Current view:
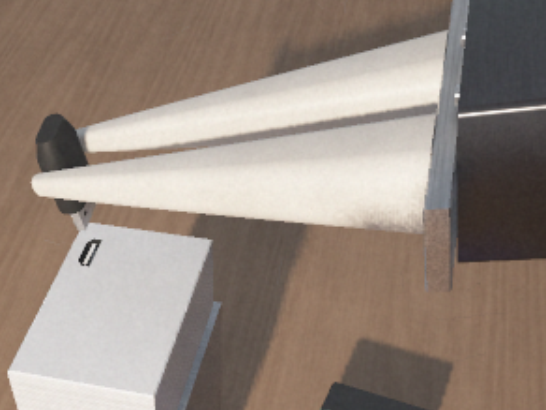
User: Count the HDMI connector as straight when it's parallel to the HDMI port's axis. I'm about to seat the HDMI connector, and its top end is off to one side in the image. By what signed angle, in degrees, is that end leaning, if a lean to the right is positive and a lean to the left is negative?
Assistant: -11.6°

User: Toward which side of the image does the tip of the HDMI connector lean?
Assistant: Right

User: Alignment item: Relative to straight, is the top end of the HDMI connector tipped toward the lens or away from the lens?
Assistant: The top end is tipped 2.9° toward the lens.

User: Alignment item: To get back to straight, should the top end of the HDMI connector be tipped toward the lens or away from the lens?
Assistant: The top end should be tipped 2.9° away from the lens.

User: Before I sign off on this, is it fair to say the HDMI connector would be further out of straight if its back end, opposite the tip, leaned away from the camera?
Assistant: No
